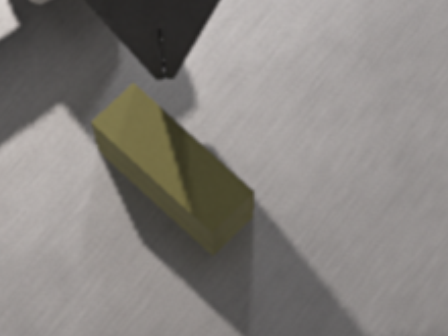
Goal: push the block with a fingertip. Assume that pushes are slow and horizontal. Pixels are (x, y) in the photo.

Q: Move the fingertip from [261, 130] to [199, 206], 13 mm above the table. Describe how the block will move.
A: It slides, and turns clockwise by about 35° (seen from above).
